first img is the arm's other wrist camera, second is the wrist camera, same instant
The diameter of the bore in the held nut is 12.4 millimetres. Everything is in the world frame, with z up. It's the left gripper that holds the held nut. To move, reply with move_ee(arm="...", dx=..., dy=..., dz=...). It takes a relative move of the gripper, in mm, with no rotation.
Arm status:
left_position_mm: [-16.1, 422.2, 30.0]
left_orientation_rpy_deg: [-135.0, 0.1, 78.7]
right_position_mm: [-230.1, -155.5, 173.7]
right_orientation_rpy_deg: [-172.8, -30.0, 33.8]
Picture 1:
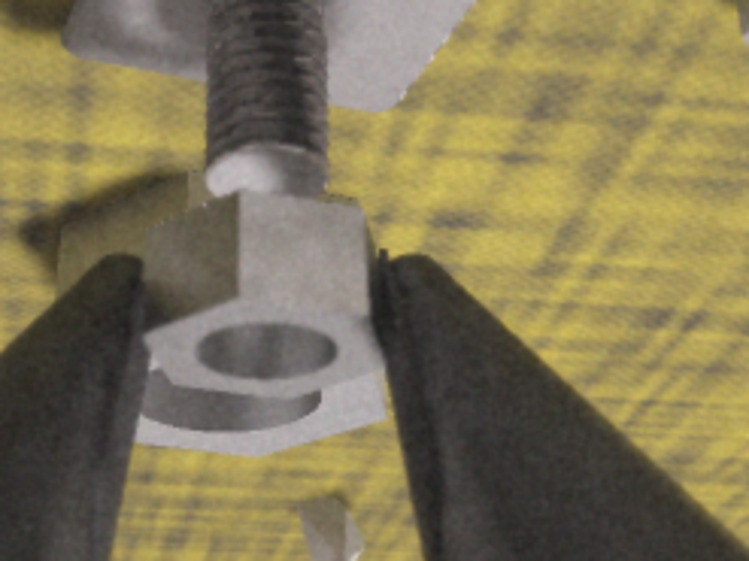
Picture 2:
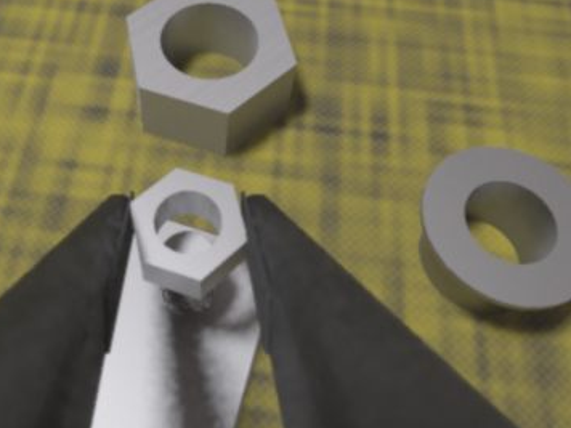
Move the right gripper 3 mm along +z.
move_ee(arm="right", dx=0.0, dy=0.0, dz=3.0)
